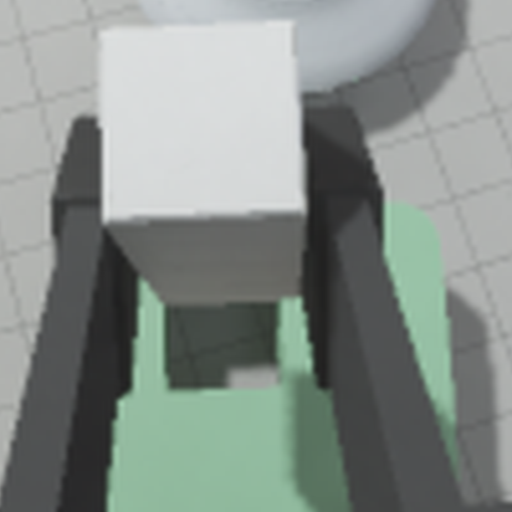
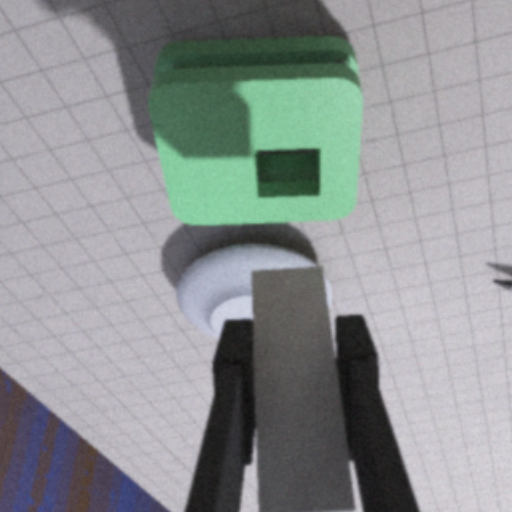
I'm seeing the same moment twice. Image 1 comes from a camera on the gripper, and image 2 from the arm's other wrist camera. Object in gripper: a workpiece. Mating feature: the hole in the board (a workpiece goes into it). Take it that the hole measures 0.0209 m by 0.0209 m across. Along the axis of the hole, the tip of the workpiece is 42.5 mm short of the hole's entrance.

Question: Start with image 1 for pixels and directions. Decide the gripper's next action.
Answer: Swing the workpiece's rear end 2 degrees to the right and 5 degrees toward the top of the picture, pivoting on its tip. Move the workpiece 0.9 mm to the left and 6.4 mm toward the bottom of the picture. Then push it straight in.
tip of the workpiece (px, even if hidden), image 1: (227, 237)
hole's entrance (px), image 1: (223, 331)
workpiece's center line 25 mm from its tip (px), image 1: (220, 205)
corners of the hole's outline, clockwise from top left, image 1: (162, 276), (279, 272), (285, 387), (165, 391)
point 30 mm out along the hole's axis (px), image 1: (221, 296)
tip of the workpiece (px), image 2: (288, 291)
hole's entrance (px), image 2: (288, 173)
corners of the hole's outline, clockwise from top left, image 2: (253, 150), (320, 147), (320, 195), (257, 198)
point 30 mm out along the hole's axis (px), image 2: (290, 243)
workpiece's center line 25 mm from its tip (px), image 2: (293, 361)
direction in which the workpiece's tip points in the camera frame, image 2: [-0.07, -0.69, 0.72]
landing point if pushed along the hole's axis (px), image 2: (285, 188)
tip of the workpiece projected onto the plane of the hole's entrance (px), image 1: (228, 296)
